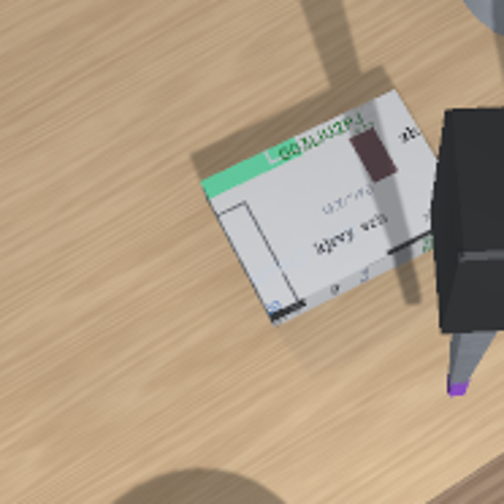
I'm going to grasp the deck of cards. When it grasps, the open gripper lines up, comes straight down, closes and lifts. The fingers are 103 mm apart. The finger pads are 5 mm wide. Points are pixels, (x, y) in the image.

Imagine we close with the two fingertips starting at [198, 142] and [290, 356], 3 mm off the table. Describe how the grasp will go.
It's held firmly, and lifts cleanly.
